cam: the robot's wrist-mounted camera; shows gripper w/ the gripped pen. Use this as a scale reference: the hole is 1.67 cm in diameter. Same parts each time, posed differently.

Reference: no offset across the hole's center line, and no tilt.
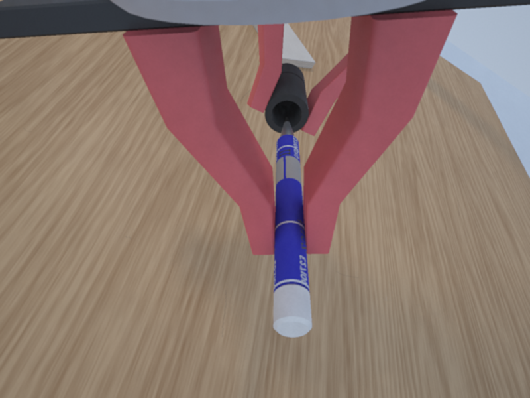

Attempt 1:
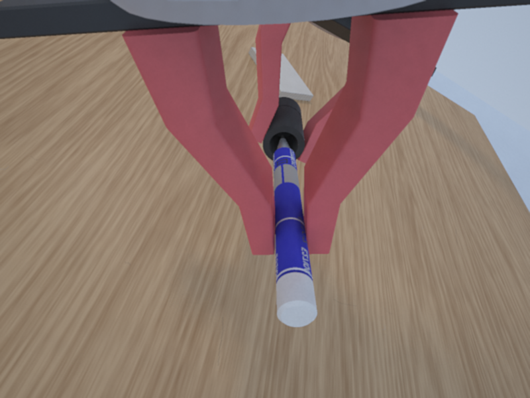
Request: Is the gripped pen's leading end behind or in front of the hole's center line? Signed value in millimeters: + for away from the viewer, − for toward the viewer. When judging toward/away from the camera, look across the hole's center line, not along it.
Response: -6
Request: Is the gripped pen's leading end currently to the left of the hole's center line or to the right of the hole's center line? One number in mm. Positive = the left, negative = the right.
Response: +1
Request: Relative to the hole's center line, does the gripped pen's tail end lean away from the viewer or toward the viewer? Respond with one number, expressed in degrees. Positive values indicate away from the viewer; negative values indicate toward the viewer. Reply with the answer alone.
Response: -3
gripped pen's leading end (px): (282, 136)
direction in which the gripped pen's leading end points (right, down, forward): [0.01, -0.56, 0.83]
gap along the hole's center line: 0 mm

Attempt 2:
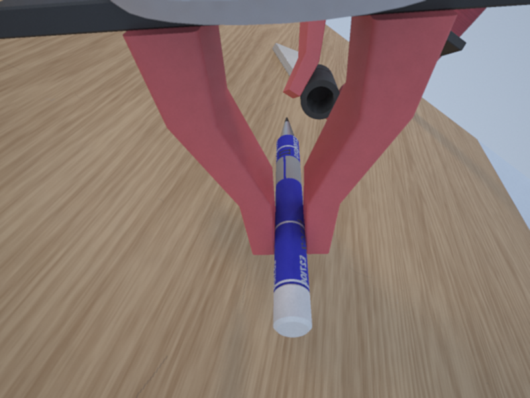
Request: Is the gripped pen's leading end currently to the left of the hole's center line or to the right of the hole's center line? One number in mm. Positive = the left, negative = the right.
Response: +20
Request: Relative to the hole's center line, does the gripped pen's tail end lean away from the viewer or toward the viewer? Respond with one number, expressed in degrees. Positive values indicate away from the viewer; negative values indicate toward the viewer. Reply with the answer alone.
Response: +9
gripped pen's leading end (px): (286, 118)
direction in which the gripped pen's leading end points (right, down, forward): [0.03, -0.67, 0.74]
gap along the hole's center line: 28 mm

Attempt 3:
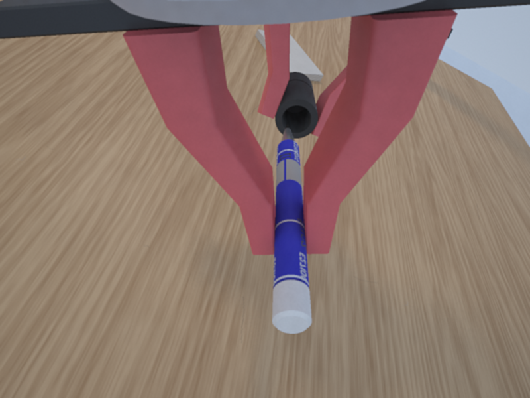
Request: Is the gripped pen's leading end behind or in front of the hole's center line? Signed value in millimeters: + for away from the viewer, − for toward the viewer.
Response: 0
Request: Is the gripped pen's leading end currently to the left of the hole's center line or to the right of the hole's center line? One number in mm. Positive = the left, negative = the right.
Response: +5
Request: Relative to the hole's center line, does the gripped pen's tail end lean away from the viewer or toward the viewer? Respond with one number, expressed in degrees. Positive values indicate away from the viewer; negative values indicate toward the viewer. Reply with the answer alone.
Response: 0
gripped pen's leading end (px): (287, 125)
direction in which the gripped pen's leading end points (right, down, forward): [0.04, -0.63, 0.78]
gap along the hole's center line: 6 mm

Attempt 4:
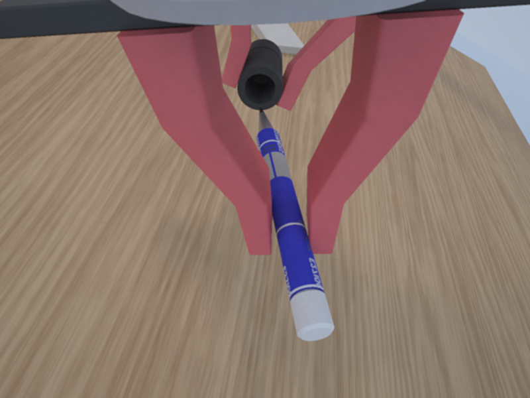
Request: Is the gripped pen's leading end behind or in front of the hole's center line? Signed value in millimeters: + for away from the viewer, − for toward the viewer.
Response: +7
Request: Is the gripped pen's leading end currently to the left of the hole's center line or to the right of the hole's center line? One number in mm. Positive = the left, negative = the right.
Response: -1
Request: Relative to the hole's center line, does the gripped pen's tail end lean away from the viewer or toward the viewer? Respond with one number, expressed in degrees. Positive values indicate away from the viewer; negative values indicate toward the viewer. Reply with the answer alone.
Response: +4
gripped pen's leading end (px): (260, 108)
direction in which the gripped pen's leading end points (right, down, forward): [-0.14, -0.72, 0.68]
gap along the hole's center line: 8 mm
